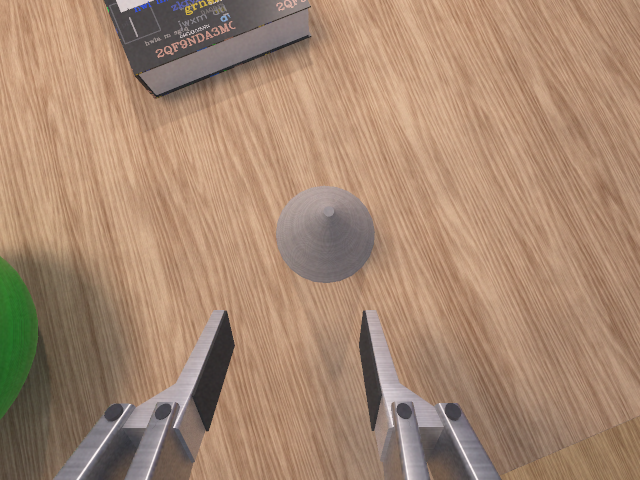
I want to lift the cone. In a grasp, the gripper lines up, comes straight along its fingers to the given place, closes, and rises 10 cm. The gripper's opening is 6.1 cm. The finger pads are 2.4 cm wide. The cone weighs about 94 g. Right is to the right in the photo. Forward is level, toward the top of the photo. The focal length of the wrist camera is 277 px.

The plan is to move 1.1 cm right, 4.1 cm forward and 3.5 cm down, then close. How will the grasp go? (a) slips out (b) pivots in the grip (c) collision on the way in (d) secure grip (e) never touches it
a

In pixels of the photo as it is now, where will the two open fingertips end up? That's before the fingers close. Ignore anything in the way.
[270, 250] and [368, 250]

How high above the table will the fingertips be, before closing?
3.9 cm

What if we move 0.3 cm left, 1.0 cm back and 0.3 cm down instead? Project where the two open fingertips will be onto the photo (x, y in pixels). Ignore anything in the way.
[225, 349] and [353, 349]

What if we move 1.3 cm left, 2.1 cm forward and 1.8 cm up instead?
[189, 284] and [335, 284]

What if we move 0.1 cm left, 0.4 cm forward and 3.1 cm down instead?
[246, 313] and [350, 313]
